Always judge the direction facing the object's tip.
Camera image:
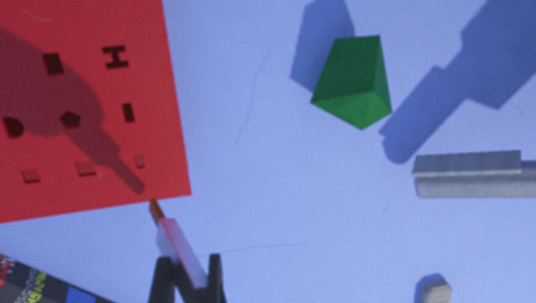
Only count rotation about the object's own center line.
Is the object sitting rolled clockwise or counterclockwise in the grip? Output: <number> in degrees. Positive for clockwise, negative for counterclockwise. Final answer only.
-17
